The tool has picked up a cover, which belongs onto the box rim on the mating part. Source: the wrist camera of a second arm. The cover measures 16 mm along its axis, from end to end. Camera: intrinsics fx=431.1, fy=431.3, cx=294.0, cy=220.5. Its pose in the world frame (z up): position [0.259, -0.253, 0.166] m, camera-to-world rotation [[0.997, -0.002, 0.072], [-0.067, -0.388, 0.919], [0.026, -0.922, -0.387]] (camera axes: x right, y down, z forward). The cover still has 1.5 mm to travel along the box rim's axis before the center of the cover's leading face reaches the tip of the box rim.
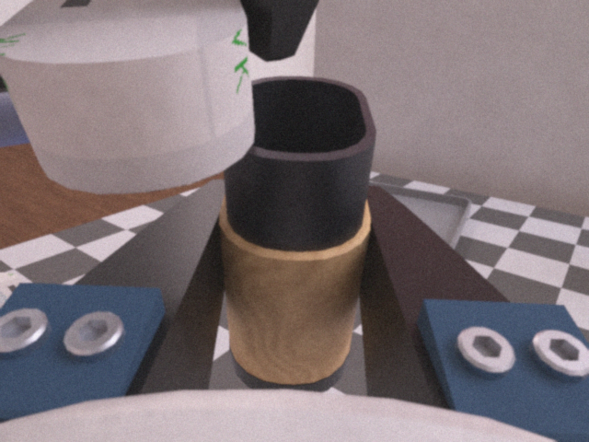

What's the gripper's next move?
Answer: Tilt the cover's tail end 3 degrees right and 3 degrees to the far side, pivoting on its leading end. Twist it 12 degrees clockwise, as seen from its tail end. Move the cover 24.6 mm right and 5.6 mm to the far side. Then push it straight on.
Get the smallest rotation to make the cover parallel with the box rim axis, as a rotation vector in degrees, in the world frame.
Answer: [-3, 2, 1]
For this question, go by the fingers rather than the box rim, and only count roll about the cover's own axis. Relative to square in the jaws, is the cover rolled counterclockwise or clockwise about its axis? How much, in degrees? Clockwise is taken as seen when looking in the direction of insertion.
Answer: 17 degrees clockwise
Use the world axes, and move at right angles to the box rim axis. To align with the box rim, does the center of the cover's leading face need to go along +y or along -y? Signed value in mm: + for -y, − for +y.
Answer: -7.3
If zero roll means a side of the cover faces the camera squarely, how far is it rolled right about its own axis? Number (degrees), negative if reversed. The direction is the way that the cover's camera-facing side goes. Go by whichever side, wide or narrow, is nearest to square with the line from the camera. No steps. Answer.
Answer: -9
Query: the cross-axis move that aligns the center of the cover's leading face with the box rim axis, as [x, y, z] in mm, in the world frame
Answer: [24.1, 7.3, 1.9]
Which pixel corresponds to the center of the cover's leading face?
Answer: (155, 117)
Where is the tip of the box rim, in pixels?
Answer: (299, 109)
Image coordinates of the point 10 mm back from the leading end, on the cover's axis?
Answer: (141, 55)
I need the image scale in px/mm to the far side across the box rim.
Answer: 2.2
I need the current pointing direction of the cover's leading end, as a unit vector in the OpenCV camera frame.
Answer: [0.01, 0.78, 0.63]
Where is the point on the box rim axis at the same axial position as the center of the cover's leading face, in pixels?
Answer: (299, 102)
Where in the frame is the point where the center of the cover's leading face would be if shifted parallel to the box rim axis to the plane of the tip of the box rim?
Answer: (157, 126)
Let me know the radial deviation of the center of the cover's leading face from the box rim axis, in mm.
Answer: 25.2
